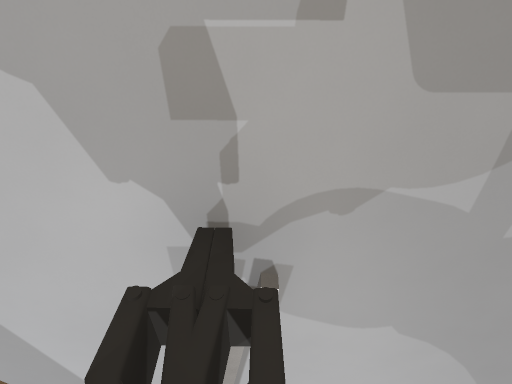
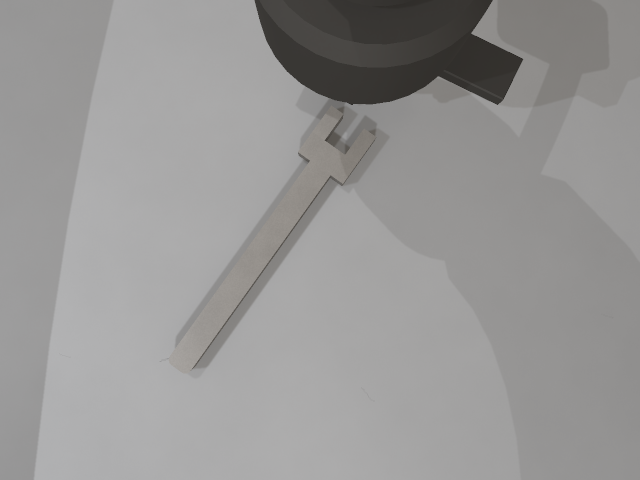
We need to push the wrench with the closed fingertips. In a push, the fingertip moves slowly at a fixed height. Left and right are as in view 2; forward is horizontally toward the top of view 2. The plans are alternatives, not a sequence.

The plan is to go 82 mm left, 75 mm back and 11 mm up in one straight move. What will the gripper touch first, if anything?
The wrench

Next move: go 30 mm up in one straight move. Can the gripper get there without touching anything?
Yes

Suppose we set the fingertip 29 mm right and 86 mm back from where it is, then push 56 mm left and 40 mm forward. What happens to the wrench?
It slides, and turns counterclockwise by about 20° (seen from above).

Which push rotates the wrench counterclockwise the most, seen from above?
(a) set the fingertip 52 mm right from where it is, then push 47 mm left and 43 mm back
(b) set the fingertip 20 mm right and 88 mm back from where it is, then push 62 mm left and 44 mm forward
(b)

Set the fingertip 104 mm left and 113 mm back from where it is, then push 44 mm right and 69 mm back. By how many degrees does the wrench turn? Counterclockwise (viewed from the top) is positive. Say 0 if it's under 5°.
26
